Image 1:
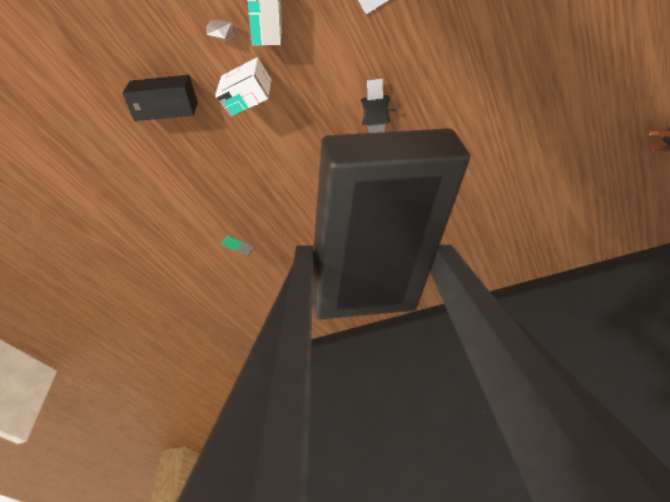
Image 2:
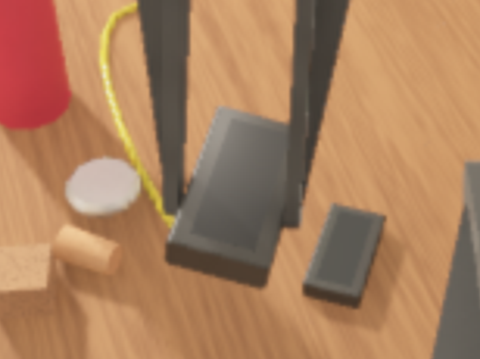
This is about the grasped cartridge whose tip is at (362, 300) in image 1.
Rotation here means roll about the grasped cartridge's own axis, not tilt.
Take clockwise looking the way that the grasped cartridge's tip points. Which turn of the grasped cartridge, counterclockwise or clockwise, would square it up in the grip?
Clockwise

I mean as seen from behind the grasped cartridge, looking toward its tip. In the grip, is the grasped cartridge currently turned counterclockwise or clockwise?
Counterclockwise

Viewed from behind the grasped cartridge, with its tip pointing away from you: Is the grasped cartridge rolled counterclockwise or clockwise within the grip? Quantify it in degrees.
Counterclockwise, 9°

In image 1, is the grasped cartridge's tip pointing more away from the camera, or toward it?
Away

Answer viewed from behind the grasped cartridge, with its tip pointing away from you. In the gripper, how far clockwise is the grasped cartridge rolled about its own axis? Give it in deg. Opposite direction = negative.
-9
